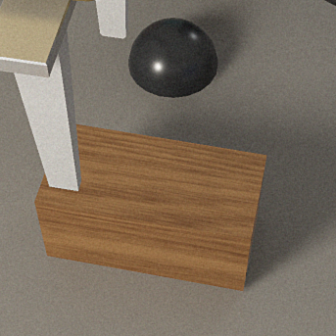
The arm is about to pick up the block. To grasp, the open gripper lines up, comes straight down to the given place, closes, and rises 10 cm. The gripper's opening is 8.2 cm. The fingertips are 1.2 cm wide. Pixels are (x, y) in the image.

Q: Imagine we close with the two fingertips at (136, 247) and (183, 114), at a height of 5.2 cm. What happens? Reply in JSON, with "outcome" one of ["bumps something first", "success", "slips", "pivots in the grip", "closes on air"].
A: {"outcome": "closes on air"}
